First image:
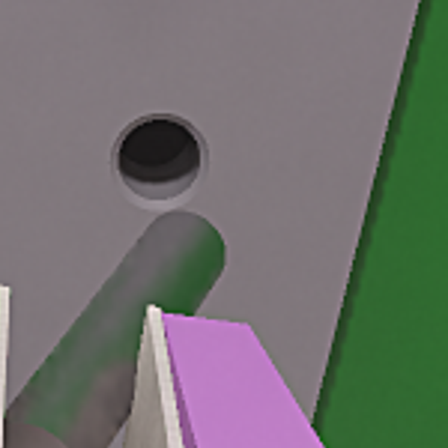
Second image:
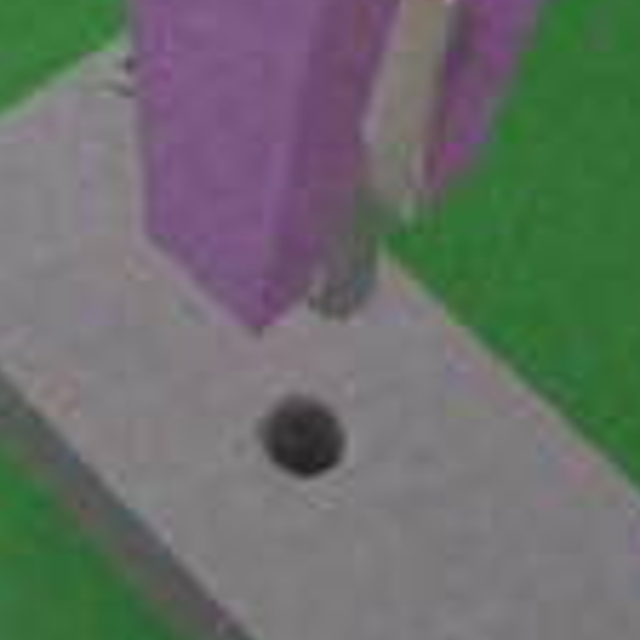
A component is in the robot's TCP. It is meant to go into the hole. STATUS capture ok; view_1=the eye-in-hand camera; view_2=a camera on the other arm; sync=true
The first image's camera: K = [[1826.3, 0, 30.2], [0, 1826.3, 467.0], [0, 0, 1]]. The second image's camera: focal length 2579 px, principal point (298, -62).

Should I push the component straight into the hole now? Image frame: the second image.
No. Swing the component's back end 4.1° right and 20.1° farther from the camera, pivoting on its leading end. Then push it straight in.

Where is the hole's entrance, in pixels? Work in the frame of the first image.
(159, 162)

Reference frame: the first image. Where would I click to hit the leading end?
(183, 251)

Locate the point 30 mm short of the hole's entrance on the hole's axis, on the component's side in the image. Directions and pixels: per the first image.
(179, 253)

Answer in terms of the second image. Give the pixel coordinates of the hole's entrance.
(307, 435)

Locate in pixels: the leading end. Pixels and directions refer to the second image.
(337, 279)

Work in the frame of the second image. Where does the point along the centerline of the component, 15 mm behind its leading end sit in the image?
(332, 238)

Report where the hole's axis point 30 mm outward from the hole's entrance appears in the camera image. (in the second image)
(335, 277)

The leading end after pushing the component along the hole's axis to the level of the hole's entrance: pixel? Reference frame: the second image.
(309, 433)

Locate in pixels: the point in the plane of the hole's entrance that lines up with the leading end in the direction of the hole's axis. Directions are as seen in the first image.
(163, 163)
